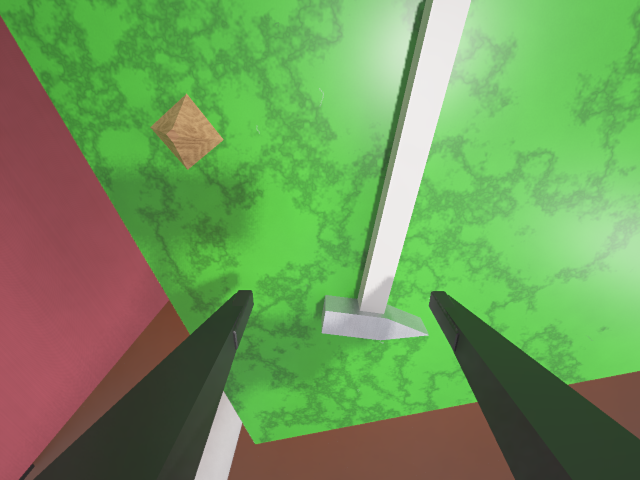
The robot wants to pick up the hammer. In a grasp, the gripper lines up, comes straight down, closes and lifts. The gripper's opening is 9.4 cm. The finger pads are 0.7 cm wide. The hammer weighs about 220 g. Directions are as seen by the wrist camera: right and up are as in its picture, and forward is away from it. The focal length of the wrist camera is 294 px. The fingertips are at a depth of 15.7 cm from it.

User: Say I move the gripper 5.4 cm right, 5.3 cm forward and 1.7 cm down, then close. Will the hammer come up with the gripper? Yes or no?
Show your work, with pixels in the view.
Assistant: Open fingertips: [345, 306] and [476, 307]
Their height above the table: 1.6 cm
Way in: a finger hits the hammer at [336, 315].
Answer: No

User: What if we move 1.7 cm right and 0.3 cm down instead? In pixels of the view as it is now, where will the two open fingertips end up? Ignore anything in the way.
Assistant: [284, 302] and [460, 303]

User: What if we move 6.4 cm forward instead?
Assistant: [272, 281] and [397, 281]

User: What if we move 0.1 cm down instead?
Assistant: [253, 299] and [429, 300]

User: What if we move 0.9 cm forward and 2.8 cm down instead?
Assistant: [256, 343] and [423, 344]
